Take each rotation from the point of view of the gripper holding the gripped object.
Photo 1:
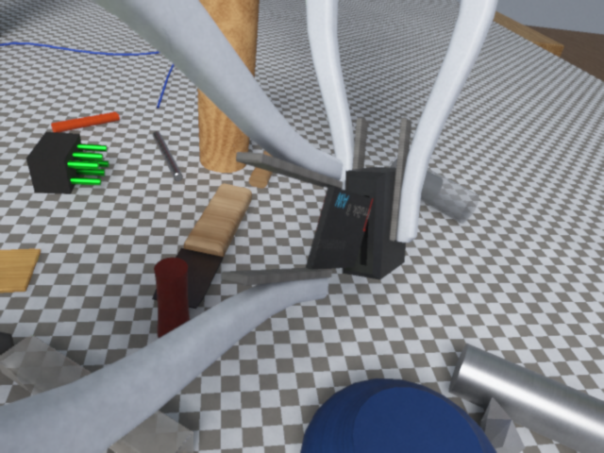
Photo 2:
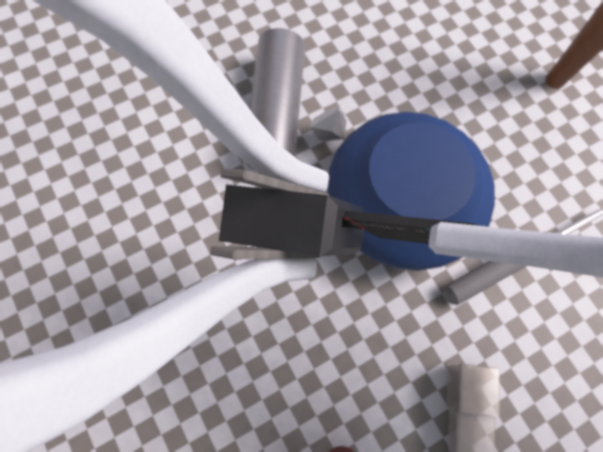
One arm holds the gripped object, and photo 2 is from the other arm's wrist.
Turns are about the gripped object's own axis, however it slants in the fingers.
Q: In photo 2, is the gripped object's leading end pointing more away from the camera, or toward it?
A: away
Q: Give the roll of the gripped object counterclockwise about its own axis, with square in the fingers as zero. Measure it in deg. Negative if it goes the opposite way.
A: -9
